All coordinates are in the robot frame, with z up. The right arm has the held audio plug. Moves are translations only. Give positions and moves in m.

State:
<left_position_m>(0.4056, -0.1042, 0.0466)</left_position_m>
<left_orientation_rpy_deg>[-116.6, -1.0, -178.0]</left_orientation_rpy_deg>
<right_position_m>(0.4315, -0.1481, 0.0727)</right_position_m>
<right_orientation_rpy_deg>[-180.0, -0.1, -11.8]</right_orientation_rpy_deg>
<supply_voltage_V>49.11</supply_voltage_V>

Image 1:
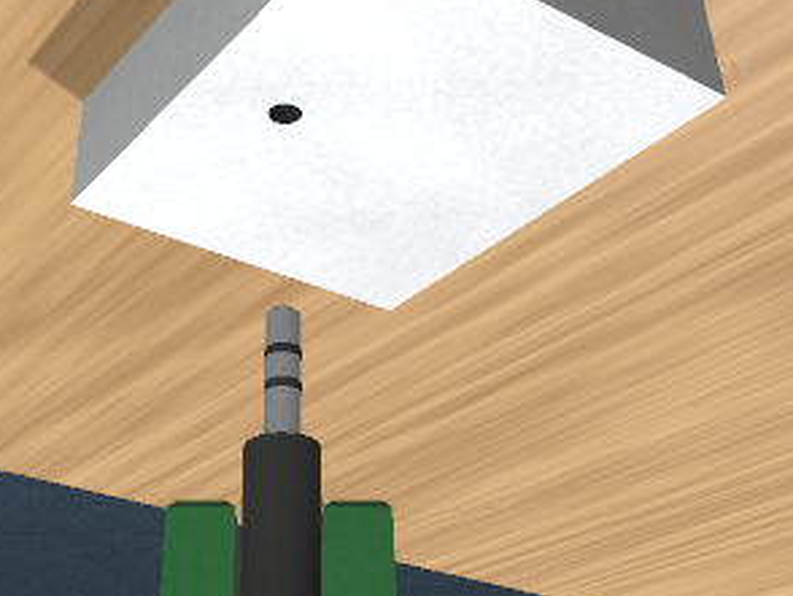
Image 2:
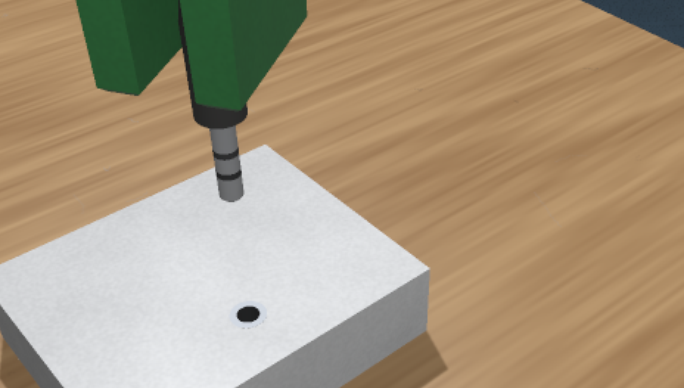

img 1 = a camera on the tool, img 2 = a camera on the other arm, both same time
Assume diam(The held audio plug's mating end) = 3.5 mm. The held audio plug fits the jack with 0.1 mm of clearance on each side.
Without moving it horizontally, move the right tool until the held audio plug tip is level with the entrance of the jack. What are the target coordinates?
(0.4315, -0.1481, 0.0486)
